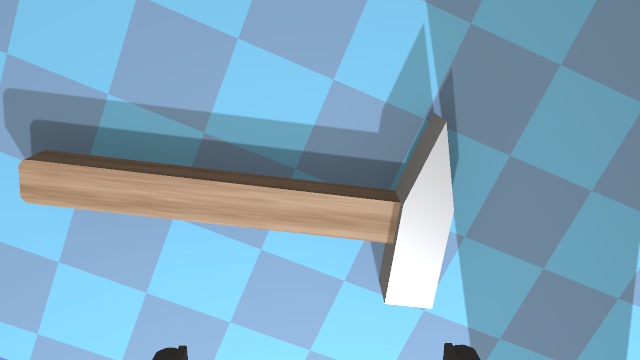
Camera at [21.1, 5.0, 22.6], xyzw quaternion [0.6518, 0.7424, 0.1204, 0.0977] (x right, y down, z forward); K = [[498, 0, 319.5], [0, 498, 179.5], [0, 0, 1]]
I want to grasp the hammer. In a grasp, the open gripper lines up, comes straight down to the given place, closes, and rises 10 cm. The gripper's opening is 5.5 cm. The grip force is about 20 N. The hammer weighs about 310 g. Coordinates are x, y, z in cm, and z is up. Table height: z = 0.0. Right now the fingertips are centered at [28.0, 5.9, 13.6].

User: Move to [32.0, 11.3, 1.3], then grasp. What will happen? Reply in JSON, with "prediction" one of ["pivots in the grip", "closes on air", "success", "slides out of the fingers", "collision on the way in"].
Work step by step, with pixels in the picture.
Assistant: Open fingertips: [357, 275] and [471, 274]
Their height above the table: 1.3 cm
Way in: clear.
The fingers overlap it by 1.0 cm from their tips.
Width at the pads: 2.3 cm
Once gripped, the pads press on it about 5° from head-on.
Weight: about 310 g
Center of mass: [395, 224], 2.7 cm horizontally from the middle of where it's gripped
The pads can hold that.
Answer: {"prediction": "success"}
